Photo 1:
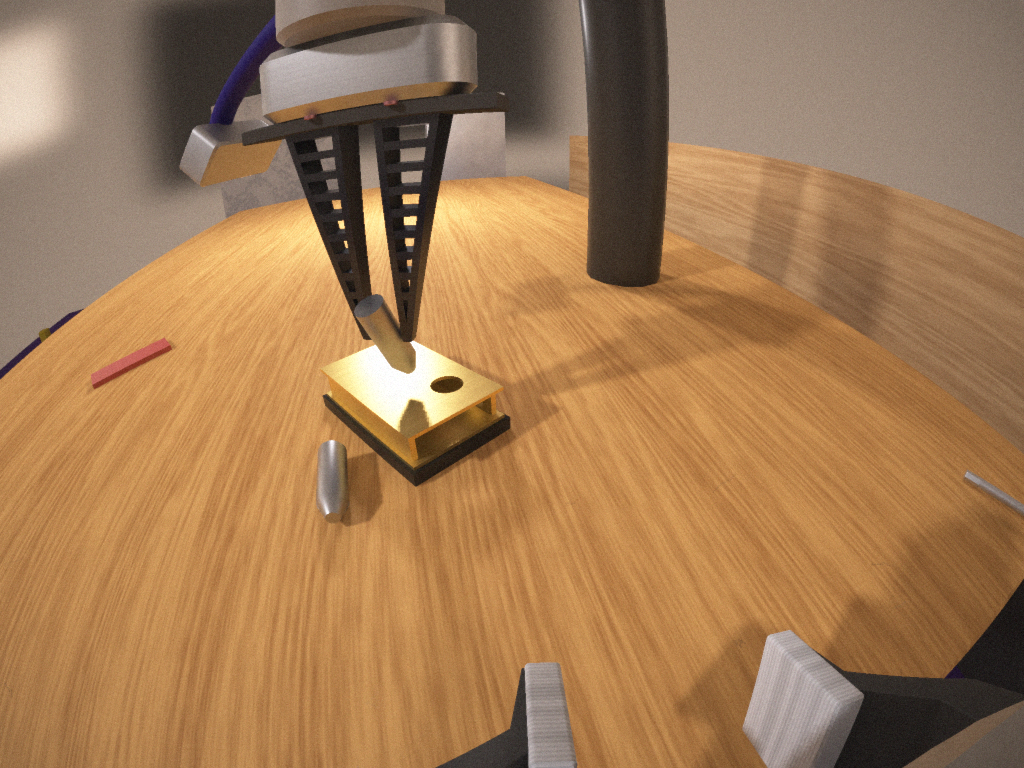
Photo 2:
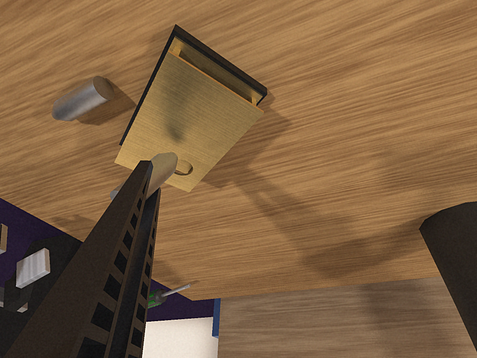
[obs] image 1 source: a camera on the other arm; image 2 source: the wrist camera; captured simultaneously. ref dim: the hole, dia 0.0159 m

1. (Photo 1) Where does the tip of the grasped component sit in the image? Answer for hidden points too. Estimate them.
(410, 368)
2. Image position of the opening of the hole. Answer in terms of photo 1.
(446, 384)
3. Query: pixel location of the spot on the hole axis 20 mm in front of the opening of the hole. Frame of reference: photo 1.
(442, 346)
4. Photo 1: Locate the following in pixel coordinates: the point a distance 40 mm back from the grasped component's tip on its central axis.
(370, 309)
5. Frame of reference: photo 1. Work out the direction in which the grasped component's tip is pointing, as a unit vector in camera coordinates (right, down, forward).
[0.26, 0.60, 0.76]
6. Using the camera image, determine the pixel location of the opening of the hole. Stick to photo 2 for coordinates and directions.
(180, 167)
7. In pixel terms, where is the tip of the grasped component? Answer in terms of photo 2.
(173, 156)
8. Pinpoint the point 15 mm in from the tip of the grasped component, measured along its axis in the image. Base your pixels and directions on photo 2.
(157, 170)
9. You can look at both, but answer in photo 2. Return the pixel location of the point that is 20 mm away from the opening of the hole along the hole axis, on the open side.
(175, 192)
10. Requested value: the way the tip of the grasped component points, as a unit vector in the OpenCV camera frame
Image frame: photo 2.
[0.38, -0.57, 0.73]
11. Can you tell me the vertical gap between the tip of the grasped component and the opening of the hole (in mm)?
7.3 mm
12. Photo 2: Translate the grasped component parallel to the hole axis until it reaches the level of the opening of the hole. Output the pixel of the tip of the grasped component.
(175, 148)
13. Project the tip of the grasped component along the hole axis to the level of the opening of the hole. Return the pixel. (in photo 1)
(412, 382)
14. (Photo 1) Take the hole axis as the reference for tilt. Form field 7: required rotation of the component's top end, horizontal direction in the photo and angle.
Right, 18°
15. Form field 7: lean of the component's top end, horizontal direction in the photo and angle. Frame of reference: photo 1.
Left, 18°
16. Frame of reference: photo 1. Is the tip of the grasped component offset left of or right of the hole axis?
Left
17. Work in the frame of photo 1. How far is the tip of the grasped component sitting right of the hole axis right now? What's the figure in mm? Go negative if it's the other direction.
-16.3
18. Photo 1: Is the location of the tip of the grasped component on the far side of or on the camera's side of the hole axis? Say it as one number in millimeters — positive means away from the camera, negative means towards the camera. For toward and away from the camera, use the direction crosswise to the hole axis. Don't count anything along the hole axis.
6.3
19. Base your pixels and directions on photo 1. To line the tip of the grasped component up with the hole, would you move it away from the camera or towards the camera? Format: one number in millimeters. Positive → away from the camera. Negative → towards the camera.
-6.3
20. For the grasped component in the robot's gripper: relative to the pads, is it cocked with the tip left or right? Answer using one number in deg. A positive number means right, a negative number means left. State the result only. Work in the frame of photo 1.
10
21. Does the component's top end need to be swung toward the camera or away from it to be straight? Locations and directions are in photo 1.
The top end needs to be swung away from the camera.
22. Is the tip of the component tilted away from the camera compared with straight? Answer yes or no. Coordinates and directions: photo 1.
yes
